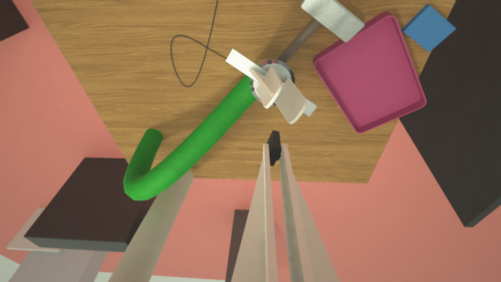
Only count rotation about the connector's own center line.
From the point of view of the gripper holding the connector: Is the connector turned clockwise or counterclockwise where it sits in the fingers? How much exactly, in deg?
18 deg clockwise
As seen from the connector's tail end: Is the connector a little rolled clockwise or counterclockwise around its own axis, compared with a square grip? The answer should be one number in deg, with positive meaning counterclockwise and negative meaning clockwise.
-18
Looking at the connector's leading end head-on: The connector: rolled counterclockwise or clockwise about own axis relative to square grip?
Counterclockwise
